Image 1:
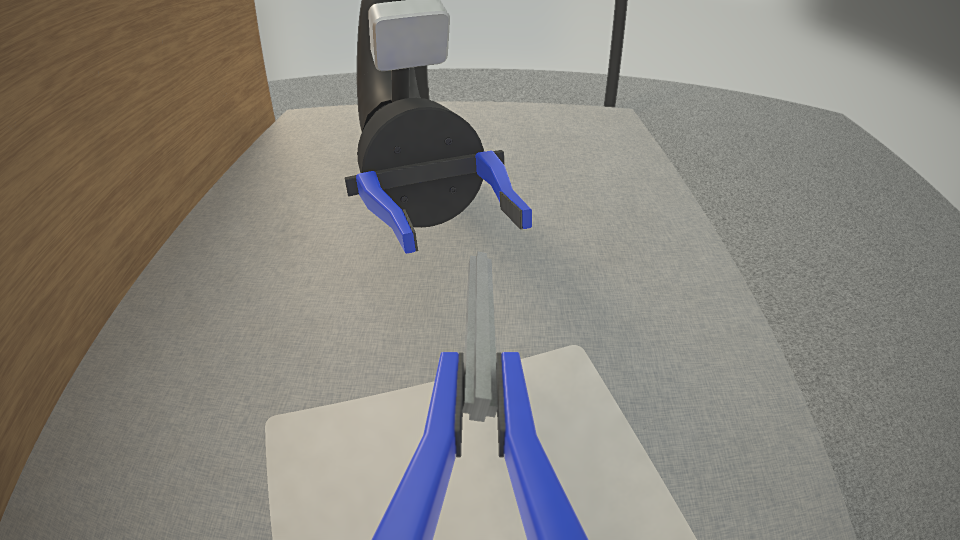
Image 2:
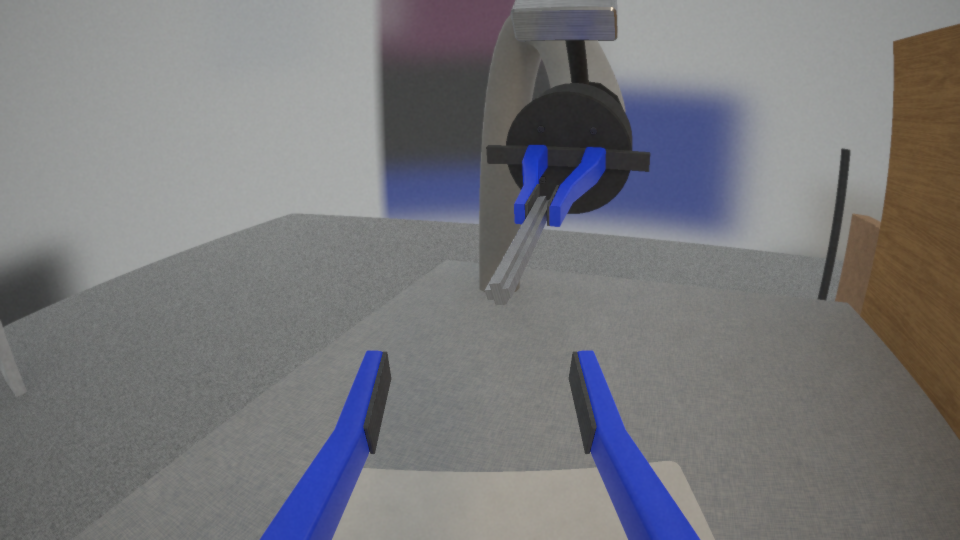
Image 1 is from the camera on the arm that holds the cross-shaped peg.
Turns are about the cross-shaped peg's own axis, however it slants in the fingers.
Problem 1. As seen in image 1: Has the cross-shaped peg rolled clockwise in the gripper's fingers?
Yes
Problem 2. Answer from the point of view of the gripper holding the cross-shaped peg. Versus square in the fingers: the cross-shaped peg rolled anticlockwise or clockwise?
Clockwise
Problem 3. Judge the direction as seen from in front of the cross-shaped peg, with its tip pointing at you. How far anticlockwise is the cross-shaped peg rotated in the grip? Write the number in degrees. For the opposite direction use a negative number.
12
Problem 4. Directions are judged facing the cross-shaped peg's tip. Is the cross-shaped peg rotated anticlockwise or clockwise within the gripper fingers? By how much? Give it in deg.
Anticlockwise, 12°
